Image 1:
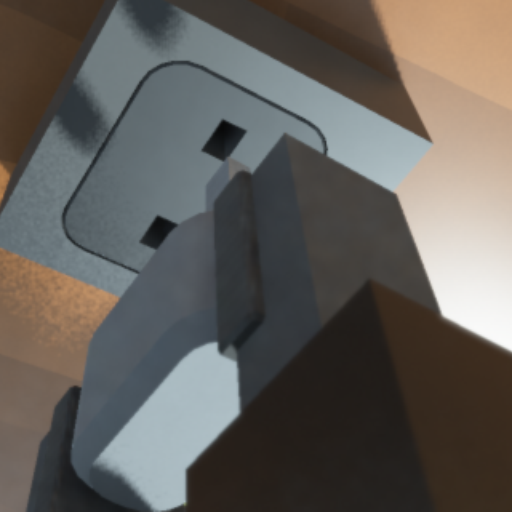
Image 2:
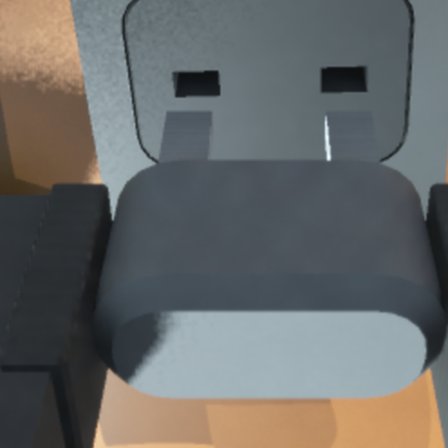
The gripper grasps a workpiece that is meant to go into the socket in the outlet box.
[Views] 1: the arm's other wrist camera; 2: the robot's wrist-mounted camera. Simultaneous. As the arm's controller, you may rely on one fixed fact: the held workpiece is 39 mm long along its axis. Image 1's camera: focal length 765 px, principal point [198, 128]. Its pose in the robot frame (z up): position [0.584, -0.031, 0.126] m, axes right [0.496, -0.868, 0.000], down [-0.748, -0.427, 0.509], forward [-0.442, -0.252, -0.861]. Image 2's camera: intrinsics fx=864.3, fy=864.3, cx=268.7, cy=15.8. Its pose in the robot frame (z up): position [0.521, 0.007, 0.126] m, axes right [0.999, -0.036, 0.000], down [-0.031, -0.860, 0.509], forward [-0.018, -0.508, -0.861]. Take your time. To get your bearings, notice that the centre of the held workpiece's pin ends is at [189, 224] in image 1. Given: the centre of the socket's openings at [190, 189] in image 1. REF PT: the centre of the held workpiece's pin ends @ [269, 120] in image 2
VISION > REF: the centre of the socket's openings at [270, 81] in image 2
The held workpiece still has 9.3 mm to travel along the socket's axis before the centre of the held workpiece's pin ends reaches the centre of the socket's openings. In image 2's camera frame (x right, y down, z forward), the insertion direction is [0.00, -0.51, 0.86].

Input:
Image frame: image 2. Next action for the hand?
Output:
Twist the workpiece 2° counterclockwise, as seen from its tail end. Then guide it straight in.
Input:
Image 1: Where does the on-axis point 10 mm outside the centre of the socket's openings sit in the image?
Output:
[190, 225]
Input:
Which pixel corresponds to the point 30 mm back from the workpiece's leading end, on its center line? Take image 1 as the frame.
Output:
[187, 372]
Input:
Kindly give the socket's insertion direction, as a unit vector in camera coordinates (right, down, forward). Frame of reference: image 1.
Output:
[0.00, -0.51, 0.86]
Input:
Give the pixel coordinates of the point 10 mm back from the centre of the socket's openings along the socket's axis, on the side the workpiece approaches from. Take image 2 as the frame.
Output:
[270, 123]
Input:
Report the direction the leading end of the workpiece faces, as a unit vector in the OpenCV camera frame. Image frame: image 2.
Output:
[0.00, -0.51, 0.86]
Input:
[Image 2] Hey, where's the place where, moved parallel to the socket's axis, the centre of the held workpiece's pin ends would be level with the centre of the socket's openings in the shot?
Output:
[269, 82]
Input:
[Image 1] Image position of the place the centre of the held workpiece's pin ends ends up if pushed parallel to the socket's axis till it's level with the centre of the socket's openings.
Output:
[190, 190]
